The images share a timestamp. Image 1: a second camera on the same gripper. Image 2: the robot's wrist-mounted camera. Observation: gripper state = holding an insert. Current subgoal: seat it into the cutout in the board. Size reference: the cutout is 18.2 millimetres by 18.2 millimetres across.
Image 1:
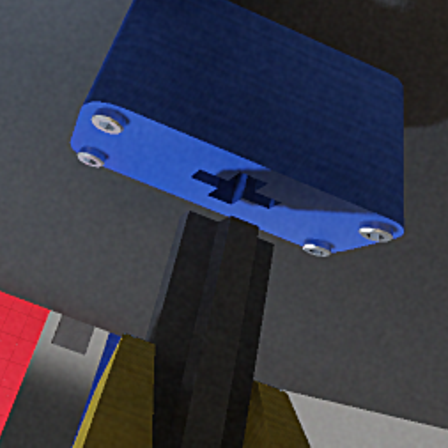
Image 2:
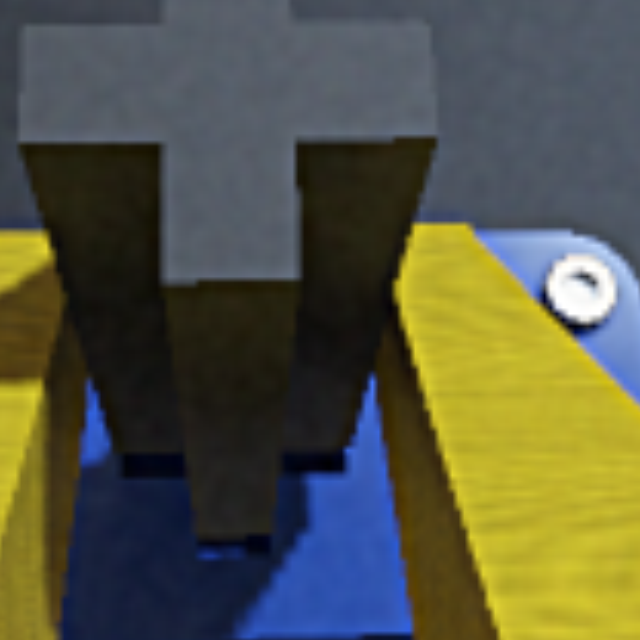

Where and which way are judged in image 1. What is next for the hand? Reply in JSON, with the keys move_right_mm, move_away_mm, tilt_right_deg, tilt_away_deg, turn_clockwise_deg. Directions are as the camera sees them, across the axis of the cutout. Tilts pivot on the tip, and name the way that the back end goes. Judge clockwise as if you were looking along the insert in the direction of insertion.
{"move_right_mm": 0.0, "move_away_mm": 0.0, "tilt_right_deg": 0, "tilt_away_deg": 0, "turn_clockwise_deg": 0}
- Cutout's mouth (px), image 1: (235, 189)
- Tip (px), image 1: (226, 230)
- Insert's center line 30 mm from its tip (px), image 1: (183, 424)
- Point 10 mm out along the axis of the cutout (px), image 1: (224, 239)
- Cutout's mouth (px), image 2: (232, 439)
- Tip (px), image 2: (232, 414)
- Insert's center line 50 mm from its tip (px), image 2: (229, 154)
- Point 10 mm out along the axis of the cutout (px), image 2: (232, 408)
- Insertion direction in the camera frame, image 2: [-0.03, 0.44, 0.90]
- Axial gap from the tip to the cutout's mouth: 8.1 mm
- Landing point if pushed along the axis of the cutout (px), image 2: (232, 439)
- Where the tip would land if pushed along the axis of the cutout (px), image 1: (235, 189)
